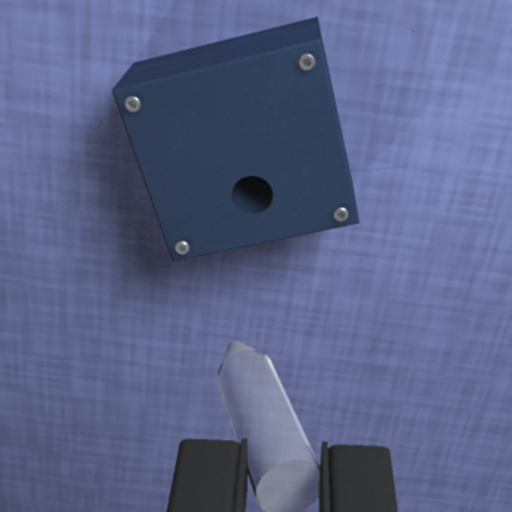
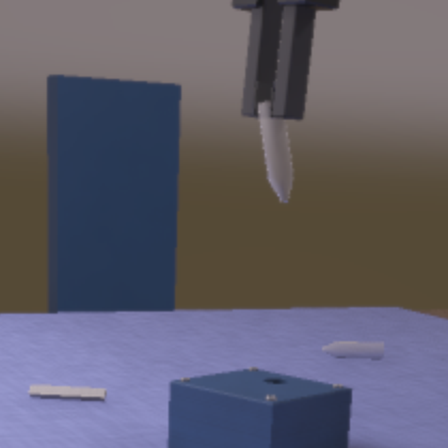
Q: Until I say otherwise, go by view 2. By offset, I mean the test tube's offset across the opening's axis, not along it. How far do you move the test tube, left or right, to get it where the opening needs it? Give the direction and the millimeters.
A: 1.3 mm right
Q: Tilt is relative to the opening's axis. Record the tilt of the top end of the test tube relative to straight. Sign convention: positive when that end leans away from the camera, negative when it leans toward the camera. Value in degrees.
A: 12°
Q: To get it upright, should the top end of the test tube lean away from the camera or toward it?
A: toward
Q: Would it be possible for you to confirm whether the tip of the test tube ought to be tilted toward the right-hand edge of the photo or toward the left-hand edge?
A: It ought to be tilted toward the left-hand edge.
